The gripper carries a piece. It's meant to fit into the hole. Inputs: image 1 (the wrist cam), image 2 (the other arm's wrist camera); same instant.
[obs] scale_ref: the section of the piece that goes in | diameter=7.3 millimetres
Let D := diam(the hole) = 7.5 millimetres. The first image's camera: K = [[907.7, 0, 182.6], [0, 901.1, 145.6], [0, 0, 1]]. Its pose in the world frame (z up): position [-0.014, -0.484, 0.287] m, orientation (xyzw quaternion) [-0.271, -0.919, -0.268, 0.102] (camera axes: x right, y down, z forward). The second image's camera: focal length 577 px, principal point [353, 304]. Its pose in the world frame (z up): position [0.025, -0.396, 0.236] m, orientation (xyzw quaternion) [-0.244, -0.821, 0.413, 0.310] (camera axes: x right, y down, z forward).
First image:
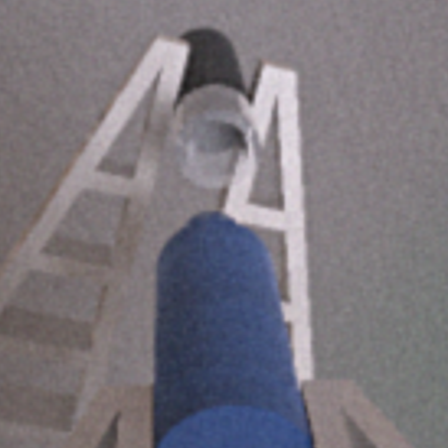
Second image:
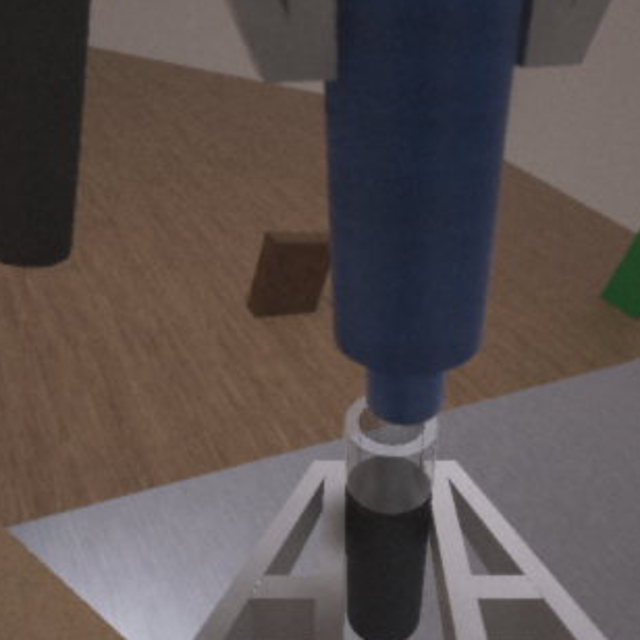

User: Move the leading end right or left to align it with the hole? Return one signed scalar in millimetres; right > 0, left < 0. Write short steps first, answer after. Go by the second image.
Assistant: Leading end at [404, 400], hole at [391, 421]
Gap along the axis ≈ 9.1 mm
Pushed straight in, it lands at [400, 470]
Its miss has a component of 11.0 px right
Scale that way ≈ 9.35 px/mm
Offset = 11.0 / 9.35 = 1.2 mm
Final answer: -1.2

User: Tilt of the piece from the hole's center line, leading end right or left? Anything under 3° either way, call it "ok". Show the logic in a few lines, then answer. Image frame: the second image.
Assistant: Leading end at [404, 400]
30 mm back along its center line: [417, 54]
If it were straight, that would be at [423, 54]
The difference has a component of 6.0 px left
At about 14.84 px/mm, that's 6.0 / 14.84 = 0.4 mm
Its rear end leans asin(0.4 / 30) = 1° that way, so its leading end points right
Final answer: ok

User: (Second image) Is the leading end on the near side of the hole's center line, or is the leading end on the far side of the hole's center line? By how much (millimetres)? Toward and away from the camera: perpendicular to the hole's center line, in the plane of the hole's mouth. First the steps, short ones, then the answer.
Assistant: The second image: leading end at [404, 400], hole at [391, 421]
The first image: leading end at [210, 236], hole at [218, 149]
Let g be the gap along the axis, d the offset away from the second image's camera, and s the offset to the right in the second image
s ≈ 1.2 mm
In the second image it looks 2.0 mm out along the axis: 0.75 g + 0.67 d - 0.01 s = 2.0
In the first image it looks 9.9 mm out along the axis: 0.41 g - 0.79 d + 0.45 s = 9.9
Solving: g = 9.1 mm, d = -7.1 mm
Final answer: near side, 7.1 mm
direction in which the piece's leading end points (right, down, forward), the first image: [-0.02, -0.40, 0.92]
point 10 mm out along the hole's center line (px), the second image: [394, 348]
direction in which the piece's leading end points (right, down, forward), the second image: [0.01, 0.86, 0.50]
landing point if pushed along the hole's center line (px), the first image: [206, 200]
